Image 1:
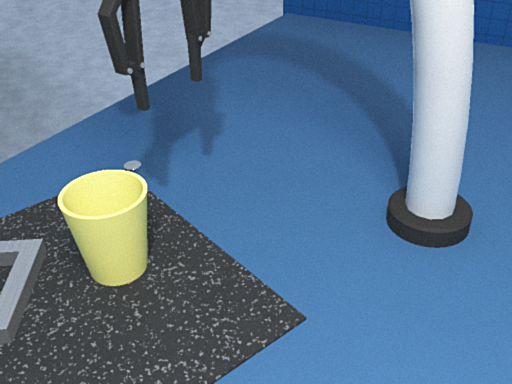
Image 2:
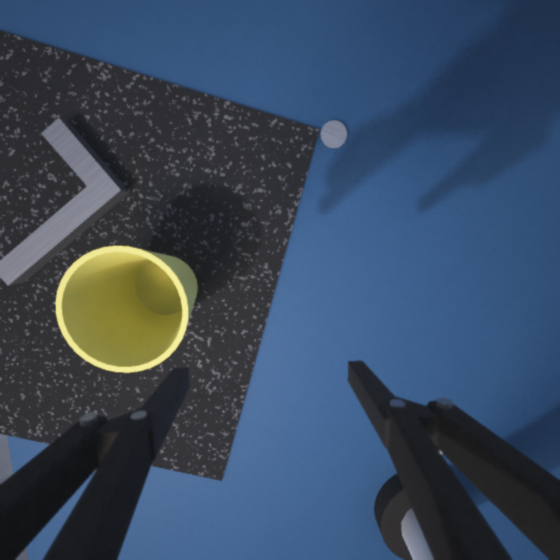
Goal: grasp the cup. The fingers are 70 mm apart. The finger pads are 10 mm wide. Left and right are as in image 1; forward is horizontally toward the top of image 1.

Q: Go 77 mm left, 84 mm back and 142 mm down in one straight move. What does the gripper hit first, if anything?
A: The cup
